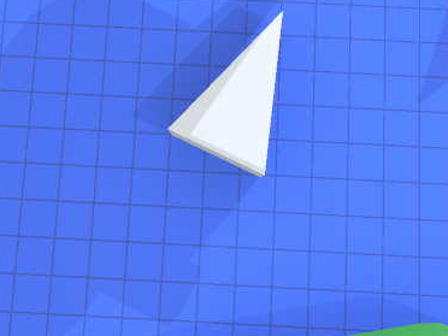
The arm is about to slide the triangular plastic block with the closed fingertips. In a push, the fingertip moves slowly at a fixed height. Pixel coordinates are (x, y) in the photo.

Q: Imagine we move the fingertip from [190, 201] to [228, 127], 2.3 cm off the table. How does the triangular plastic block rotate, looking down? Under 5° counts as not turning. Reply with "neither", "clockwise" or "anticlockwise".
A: neither
